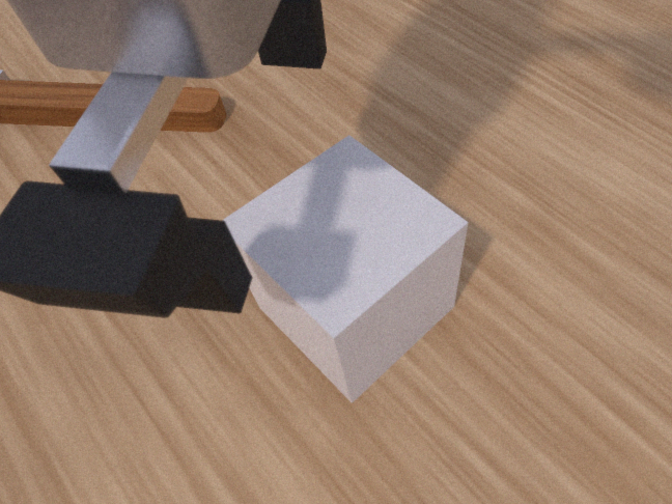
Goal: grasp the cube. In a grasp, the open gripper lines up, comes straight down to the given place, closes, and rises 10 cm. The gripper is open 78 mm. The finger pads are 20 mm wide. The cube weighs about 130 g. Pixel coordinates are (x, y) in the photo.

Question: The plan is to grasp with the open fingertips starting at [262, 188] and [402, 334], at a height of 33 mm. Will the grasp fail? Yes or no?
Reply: No
